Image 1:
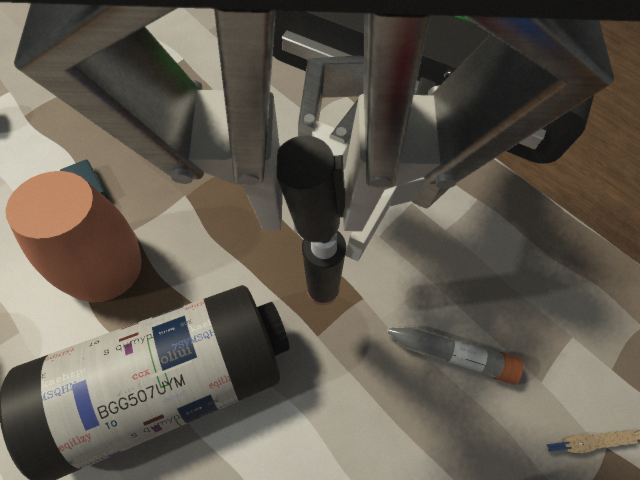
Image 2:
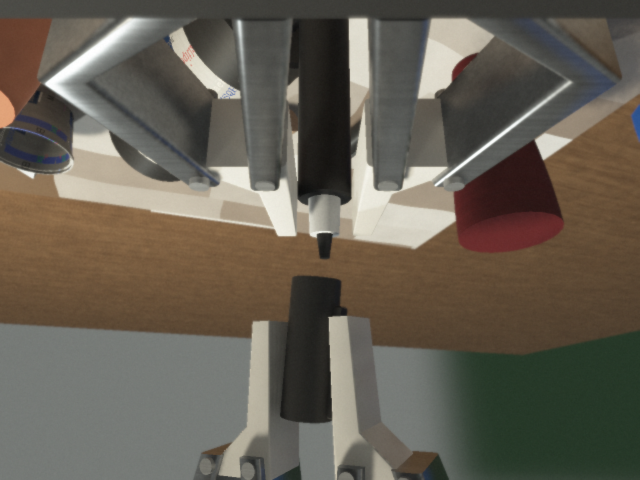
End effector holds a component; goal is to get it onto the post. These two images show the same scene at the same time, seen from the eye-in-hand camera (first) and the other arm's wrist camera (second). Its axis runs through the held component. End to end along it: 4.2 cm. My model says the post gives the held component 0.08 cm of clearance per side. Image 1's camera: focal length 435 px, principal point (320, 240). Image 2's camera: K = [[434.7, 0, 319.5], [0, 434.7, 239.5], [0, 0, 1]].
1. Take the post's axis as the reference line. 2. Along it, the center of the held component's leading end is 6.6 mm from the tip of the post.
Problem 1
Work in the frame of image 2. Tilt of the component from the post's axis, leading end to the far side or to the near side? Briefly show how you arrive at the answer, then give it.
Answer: If it were straight, the component would be seen about 82° from end-on
It's seen about 84° from end-on
Its rear end leans 84 - 82 = 2° to the far side, so its leading end points to the near side
Answer: near side

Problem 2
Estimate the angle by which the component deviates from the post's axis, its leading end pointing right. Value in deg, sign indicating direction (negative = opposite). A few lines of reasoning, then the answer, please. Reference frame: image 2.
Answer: Leading end at (316, 278)
30 mm back along its center line: (309, 375)
If it were straight, that would be at (316, 375)
The difference has a component of 7.2 px left
At about 3.24 px/mm, that's 7.2 / 3.24 = 2.2 mm
Its rear end leans asin(2.2 / 30) = 4° that way, so its leading end points right
Answer: 4
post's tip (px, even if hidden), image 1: (324, 229)
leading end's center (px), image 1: (317, 221)
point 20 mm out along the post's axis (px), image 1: (324, 207)
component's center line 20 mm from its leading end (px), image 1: (311, 197)
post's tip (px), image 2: (324, 258)
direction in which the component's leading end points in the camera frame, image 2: [0.07, -0.98, 0.20]
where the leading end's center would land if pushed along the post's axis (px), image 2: (316, 258)
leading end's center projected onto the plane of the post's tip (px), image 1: (317, 228)
